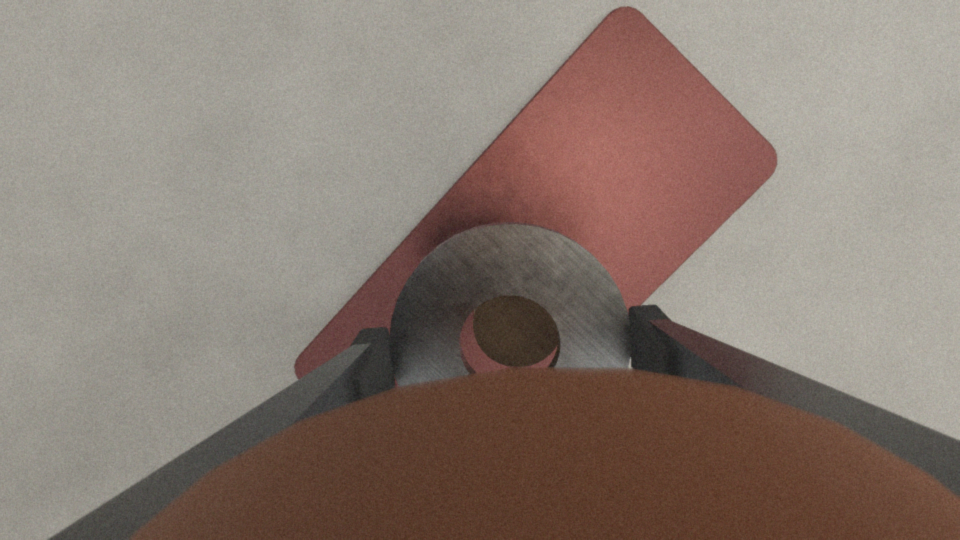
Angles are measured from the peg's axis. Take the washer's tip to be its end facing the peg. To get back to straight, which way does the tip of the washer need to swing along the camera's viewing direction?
Toward the camera
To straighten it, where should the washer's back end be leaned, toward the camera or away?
It should be leaned away from the camera.
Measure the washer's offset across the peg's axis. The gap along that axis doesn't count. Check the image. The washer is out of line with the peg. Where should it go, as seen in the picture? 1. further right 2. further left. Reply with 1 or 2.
1
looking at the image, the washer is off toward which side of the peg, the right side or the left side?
the left side
